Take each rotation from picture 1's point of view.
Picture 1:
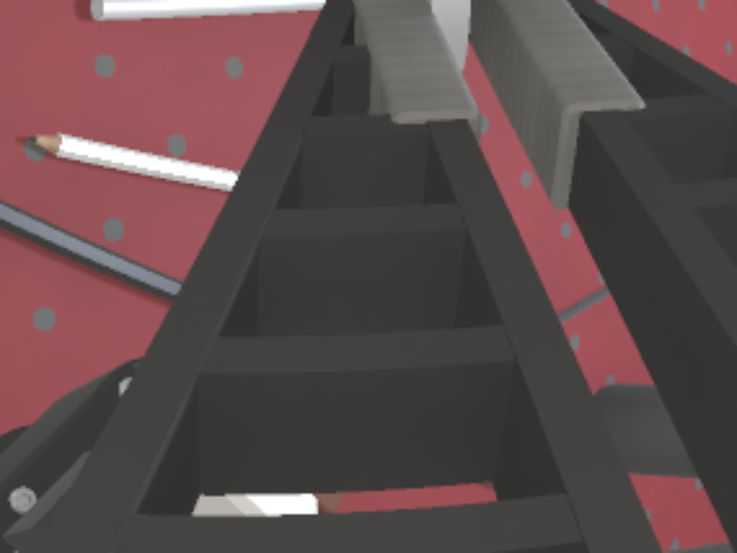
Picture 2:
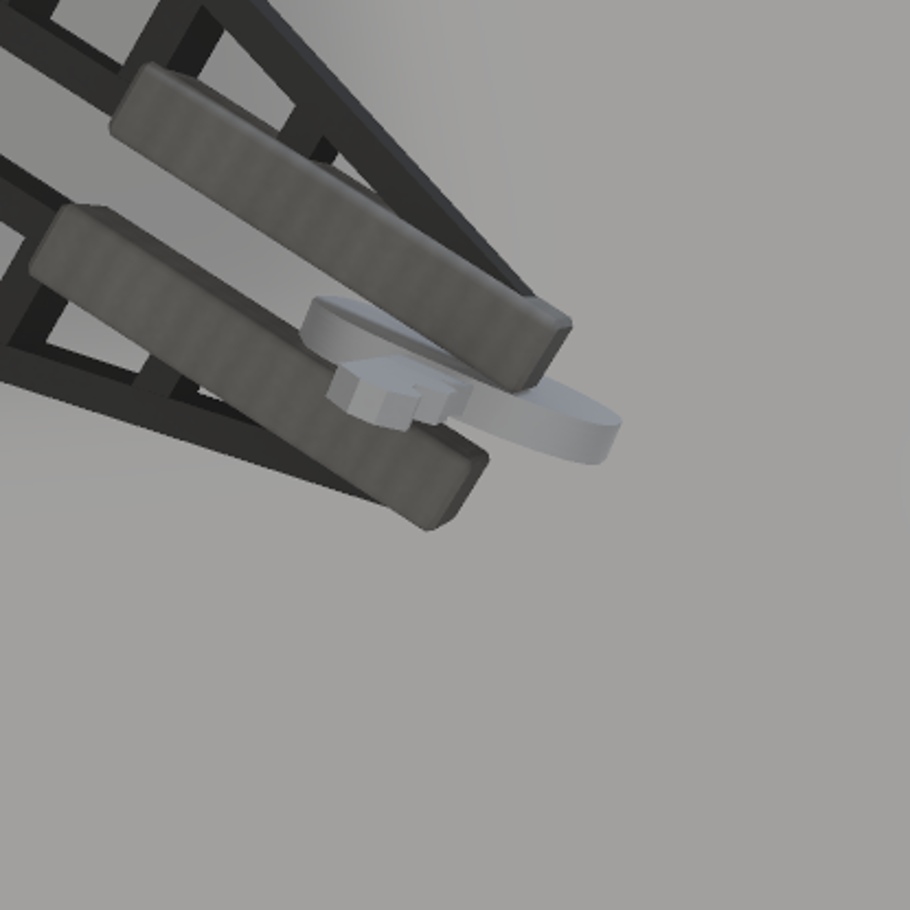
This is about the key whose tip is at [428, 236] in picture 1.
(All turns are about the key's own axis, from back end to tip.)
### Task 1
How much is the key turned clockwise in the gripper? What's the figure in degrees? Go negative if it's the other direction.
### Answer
9
